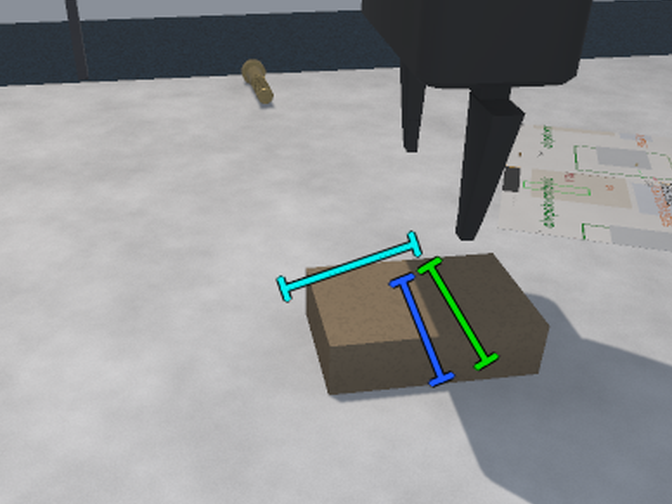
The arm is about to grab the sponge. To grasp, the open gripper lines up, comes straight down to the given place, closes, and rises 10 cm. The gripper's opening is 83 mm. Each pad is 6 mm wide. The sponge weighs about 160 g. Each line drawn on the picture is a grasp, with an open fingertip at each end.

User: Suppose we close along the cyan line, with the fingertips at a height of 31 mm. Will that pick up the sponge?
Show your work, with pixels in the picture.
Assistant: Open fingertips: (284, 288) and (414, 244)
Way in: clear.
Between the pads: nothing. They close 3 mm short of it.
Answer: No
